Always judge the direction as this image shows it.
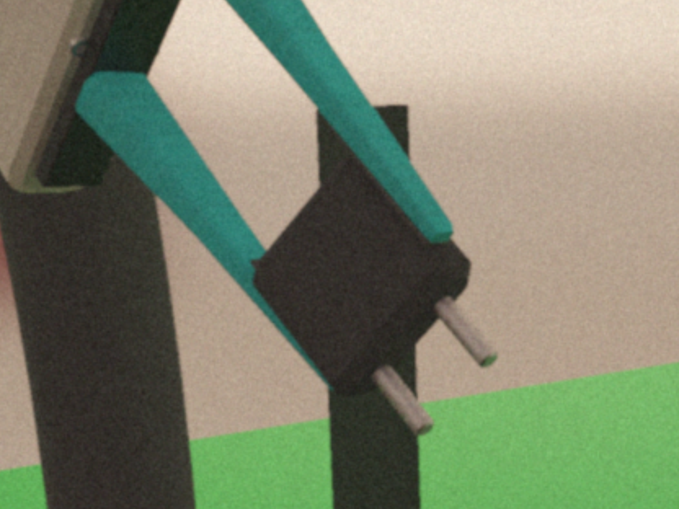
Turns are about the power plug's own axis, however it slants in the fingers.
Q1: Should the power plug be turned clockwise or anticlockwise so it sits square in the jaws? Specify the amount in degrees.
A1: Anticlockwise, 17°
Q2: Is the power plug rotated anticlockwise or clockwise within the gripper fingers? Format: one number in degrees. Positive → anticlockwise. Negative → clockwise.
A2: -17
